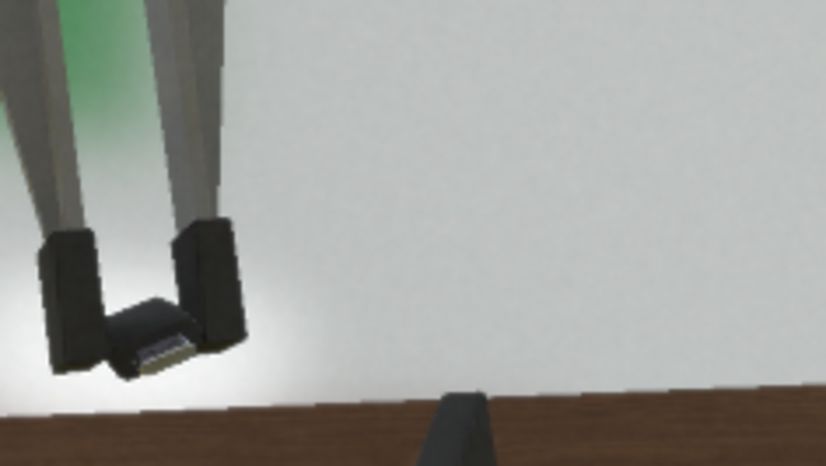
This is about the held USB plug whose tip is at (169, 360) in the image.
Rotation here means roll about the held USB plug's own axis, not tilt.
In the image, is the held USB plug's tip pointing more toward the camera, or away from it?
Toward
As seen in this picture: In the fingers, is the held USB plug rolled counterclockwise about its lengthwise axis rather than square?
Yes
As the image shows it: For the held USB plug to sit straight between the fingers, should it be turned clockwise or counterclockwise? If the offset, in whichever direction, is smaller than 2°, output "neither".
Clockwise
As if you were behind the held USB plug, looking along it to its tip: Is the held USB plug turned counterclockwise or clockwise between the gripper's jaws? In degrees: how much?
Clockwise, 17°
